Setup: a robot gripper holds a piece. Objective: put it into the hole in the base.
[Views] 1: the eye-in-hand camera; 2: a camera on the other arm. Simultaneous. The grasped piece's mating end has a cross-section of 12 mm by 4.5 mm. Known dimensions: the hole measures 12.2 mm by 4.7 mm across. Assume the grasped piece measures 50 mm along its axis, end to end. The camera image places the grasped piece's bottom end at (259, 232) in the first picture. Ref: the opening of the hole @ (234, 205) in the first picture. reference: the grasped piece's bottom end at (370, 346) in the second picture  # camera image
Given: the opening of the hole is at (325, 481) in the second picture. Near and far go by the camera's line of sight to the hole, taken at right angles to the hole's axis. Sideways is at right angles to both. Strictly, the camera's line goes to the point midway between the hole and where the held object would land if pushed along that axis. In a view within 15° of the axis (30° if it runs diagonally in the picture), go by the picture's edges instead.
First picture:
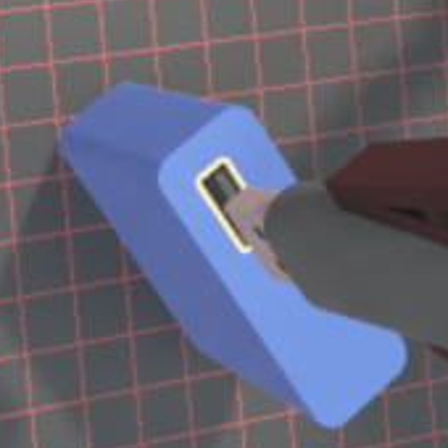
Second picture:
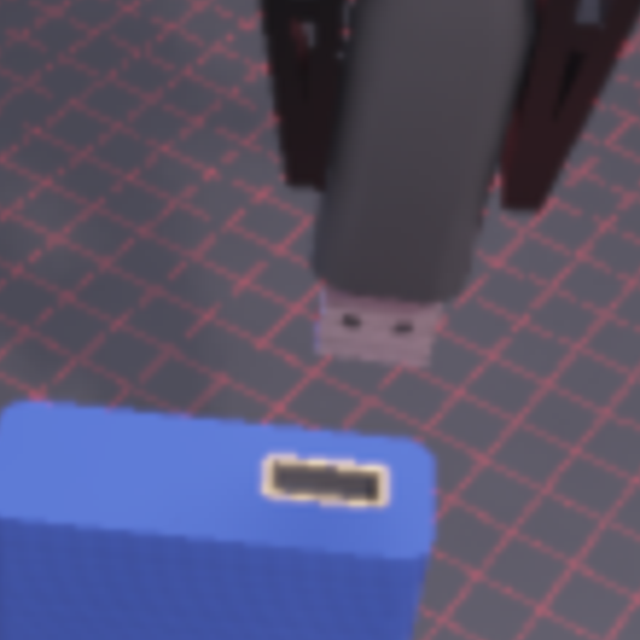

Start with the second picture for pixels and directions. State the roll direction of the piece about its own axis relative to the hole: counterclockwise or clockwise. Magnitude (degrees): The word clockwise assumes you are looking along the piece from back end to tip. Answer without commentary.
0 deg
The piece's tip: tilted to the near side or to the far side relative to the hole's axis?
Far side
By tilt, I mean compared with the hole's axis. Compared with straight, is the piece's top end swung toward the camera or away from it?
The top end is swung toward the camera.
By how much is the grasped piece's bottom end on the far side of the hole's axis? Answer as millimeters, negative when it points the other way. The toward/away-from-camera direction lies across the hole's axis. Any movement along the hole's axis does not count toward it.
4.8
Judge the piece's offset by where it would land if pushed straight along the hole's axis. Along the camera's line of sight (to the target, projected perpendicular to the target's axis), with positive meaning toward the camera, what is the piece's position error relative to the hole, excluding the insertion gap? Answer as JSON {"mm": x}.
{"mm": -4.8}
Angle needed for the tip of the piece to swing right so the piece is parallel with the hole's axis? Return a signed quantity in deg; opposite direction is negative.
2
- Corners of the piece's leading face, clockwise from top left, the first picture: (221, 206), (246, 185), (295, 258), (271, 280)
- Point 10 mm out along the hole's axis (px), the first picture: (270, 218)
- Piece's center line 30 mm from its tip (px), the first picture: (408, 267)
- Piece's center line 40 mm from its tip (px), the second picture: (436, 44)
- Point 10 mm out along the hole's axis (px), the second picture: (334, 418)
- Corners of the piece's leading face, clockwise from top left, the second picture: (315, 323), (427, 338), (426, 369), (312, 354)
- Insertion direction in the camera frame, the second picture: [-0.06, 0.68, 0.73]
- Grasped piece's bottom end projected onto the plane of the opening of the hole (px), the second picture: (353, 453)
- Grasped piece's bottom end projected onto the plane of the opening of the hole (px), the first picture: (199, 209)
